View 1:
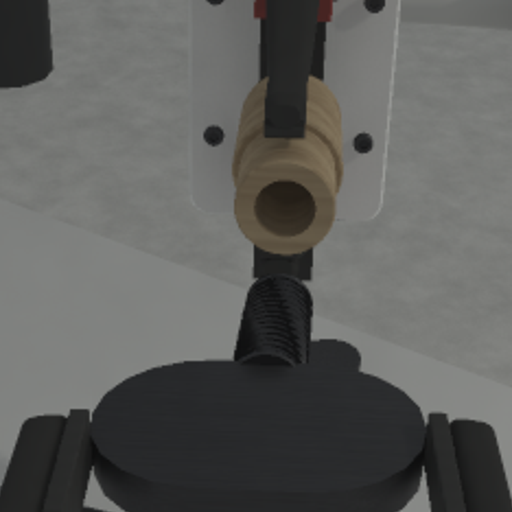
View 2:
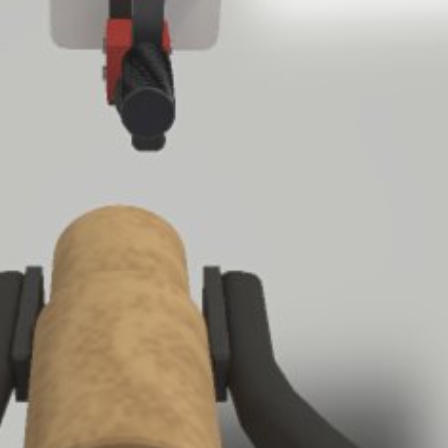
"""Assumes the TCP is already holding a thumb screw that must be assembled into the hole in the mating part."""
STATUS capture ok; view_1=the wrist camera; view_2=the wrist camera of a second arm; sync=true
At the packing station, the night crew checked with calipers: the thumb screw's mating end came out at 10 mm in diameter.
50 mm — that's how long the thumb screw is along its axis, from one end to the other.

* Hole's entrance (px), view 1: (284, 209)
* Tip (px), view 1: (279, 302)
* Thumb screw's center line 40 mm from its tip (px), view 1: (255, 461)
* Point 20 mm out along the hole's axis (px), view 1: (281, 259)
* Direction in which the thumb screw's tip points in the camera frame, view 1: [0.06, -0.53, 0.85]
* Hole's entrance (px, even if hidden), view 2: (119, 260)
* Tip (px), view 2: (147, 114)
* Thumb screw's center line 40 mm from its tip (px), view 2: (145, 34)
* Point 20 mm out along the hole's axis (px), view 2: (118, 187)
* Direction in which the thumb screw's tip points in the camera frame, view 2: [0.01, 0.53, -0.85]
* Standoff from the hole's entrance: 45 mm
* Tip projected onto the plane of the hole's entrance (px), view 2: (157, 258)
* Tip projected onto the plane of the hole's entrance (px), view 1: (287, 181)
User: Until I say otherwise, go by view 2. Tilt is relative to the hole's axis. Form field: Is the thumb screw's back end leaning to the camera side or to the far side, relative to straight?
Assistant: The back end leans 2° to the far side.
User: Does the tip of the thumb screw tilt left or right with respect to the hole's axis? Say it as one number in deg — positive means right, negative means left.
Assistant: -1
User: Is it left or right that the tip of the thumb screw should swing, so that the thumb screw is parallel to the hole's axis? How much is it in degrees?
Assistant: Right, 1°
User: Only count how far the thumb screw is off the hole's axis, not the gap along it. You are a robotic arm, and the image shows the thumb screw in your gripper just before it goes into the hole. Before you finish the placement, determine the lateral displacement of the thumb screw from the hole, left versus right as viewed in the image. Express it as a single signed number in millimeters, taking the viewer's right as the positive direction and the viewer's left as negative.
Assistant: +5 mm
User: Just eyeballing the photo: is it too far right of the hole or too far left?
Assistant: It's too far right.
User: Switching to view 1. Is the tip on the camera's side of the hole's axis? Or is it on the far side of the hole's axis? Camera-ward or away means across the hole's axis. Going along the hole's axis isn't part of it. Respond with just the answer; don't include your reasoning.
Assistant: Camera's side
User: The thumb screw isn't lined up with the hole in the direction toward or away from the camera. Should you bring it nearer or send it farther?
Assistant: Farther
